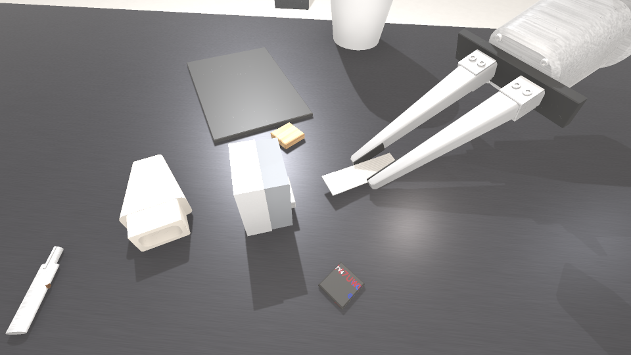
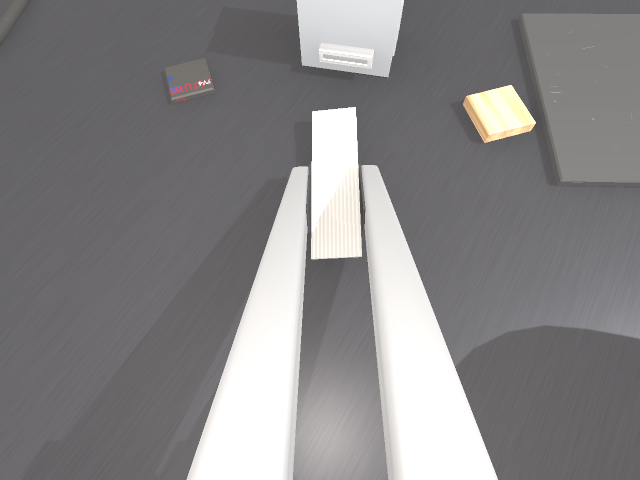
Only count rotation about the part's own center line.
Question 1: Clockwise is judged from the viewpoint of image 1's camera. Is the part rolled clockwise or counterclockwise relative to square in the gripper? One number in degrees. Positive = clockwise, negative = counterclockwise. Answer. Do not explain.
6
